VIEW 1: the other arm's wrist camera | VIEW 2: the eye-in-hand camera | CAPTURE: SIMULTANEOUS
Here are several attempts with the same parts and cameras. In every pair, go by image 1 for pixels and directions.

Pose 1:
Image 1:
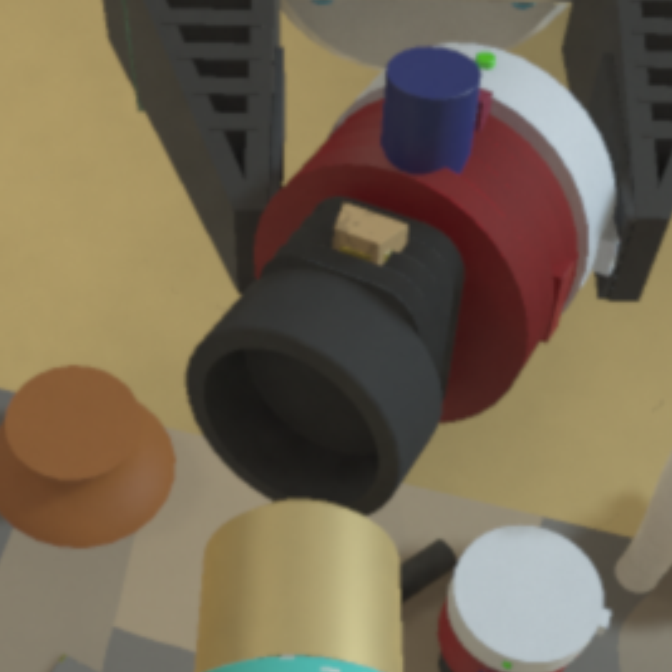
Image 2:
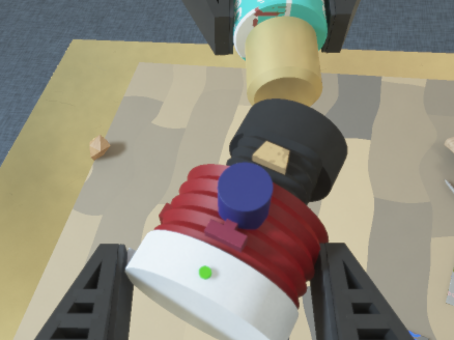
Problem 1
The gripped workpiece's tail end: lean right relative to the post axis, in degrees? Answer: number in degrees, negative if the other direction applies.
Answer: 28
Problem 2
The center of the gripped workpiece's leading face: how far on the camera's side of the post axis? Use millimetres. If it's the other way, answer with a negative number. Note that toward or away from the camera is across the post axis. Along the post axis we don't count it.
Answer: 3
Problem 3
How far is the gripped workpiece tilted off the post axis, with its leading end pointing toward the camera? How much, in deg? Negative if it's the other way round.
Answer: 1
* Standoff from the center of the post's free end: 15 mm

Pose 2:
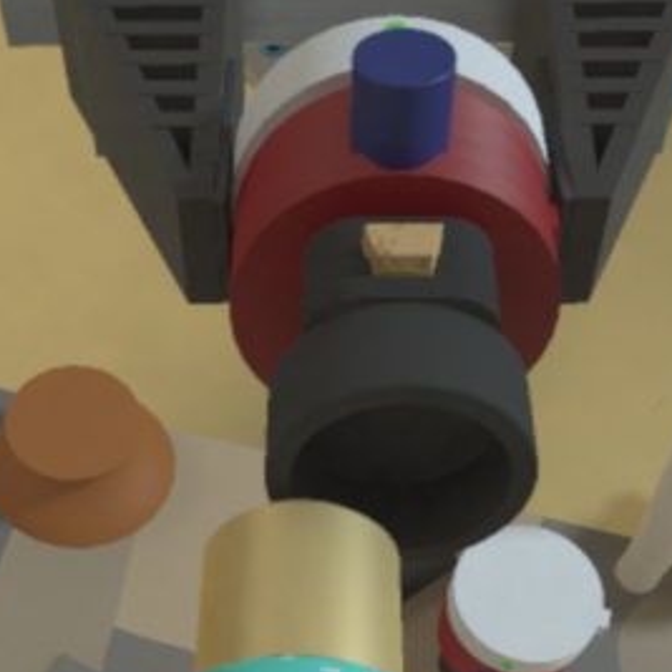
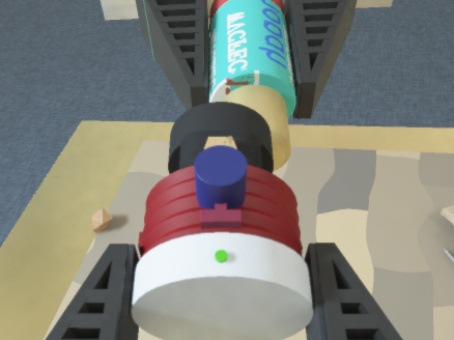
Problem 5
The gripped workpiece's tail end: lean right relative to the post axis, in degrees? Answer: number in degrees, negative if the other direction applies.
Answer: 0
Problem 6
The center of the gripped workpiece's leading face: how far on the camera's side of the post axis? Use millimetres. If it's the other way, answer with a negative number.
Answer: 10
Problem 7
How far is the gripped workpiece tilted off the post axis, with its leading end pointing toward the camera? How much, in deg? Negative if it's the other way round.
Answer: 0
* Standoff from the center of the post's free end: 1 mm

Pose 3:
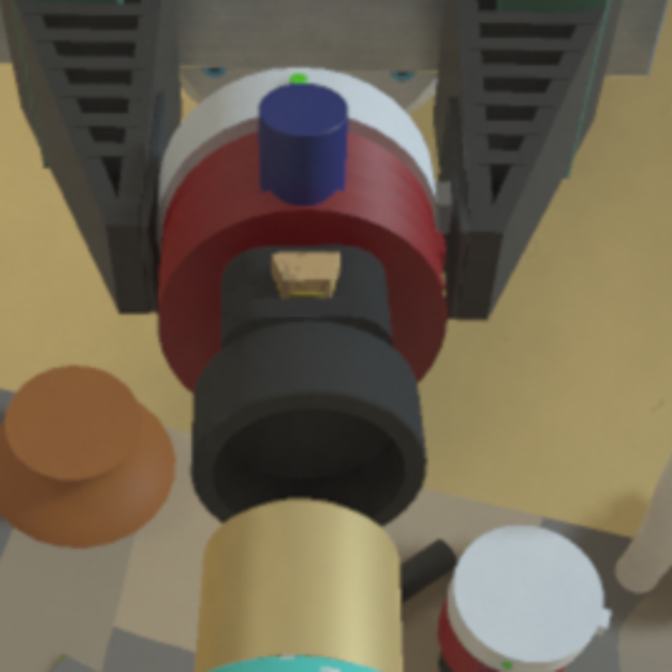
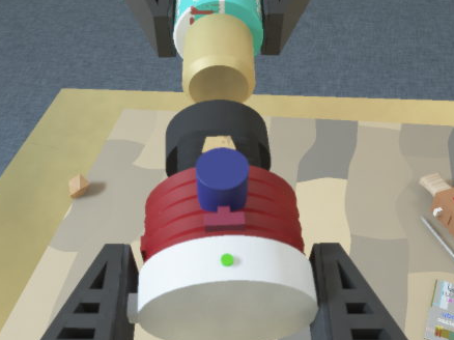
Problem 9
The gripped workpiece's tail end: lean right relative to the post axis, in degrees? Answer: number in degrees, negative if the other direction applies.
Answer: -3
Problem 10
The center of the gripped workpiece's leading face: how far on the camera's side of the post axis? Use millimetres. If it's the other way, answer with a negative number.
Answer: -4
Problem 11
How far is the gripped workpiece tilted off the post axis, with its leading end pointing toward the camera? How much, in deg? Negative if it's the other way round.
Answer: 0
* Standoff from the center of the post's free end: 15 mm

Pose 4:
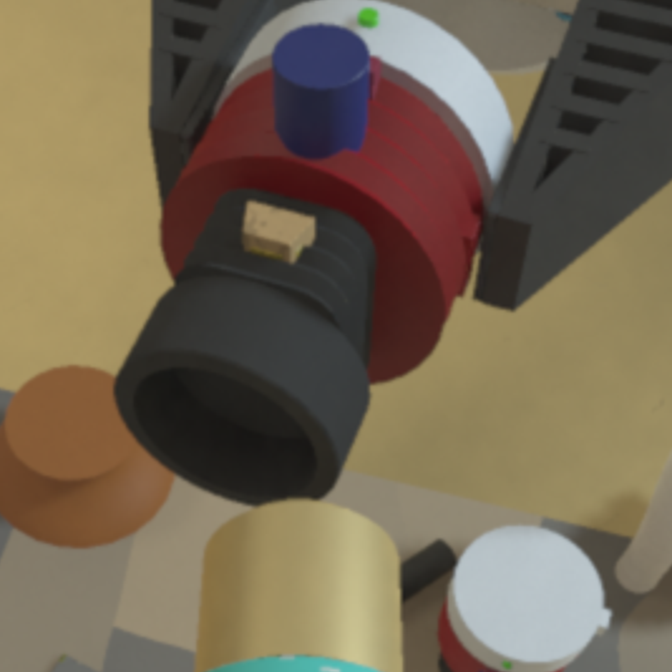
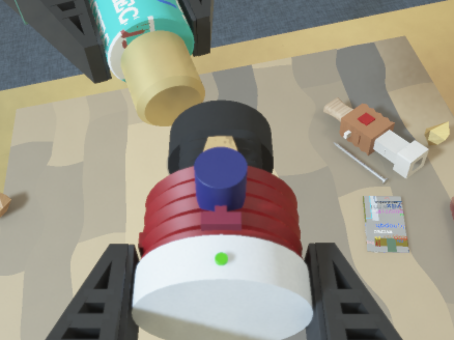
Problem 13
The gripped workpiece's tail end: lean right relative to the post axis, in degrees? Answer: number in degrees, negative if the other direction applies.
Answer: 19
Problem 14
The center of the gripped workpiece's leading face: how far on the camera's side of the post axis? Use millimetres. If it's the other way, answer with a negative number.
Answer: 1
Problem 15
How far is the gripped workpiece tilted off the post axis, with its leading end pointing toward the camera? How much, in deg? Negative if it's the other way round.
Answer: -8
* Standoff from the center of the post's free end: 16 mm

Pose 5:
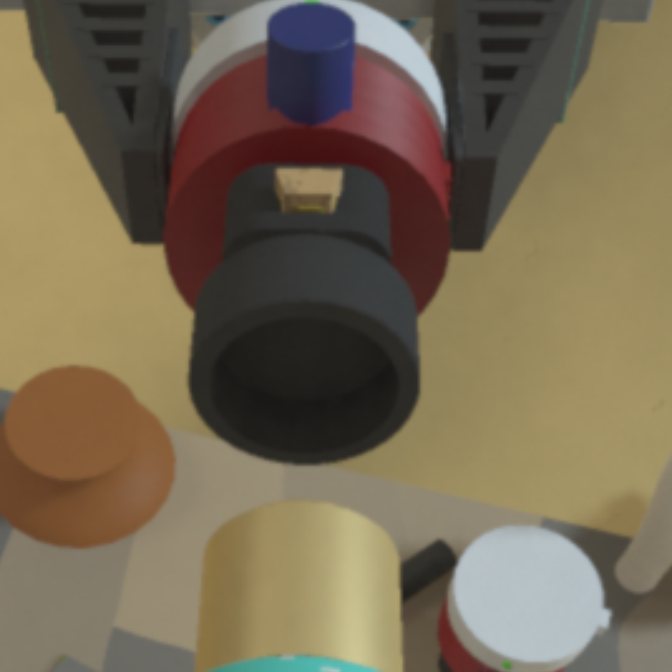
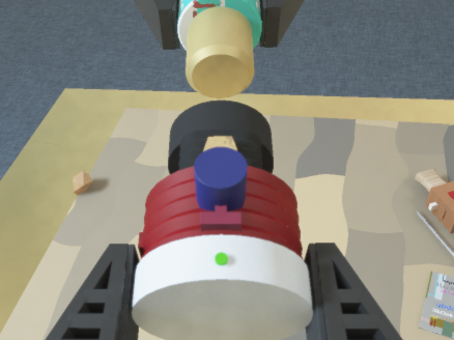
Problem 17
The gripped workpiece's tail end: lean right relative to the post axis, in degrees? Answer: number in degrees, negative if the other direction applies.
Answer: 0
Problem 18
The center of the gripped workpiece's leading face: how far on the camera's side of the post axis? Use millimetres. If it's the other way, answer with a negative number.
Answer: 0
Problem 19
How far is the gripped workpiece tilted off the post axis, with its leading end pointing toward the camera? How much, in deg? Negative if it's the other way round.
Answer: 0
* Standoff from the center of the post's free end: 25 mm

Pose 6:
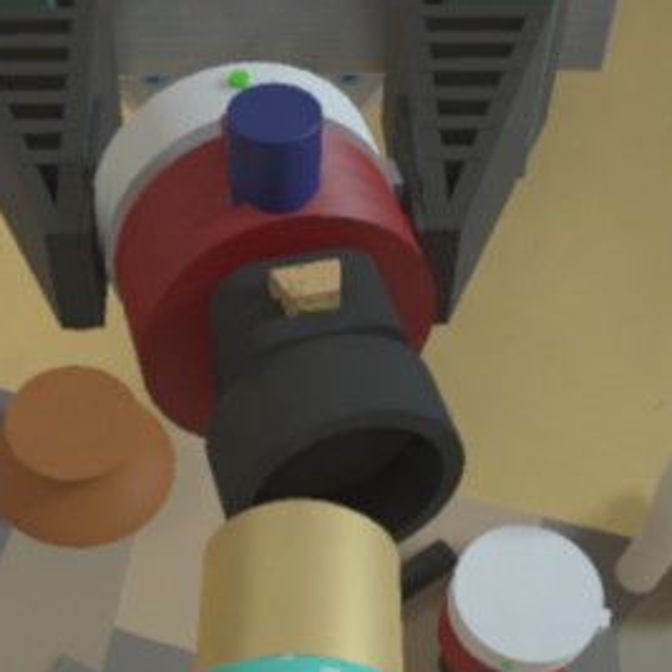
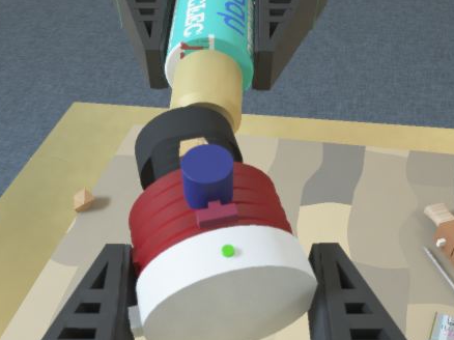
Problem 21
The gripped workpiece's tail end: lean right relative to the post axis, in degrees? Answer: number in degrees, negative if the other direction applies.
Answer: -16
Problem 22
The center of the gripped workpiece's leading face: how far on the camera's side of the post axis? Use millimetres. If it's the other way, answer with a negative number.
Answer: 0
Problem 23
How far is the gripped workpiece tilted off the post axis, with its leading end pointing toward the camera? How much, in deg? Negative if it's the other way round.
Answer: -2
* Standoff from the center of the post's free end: 8 mm
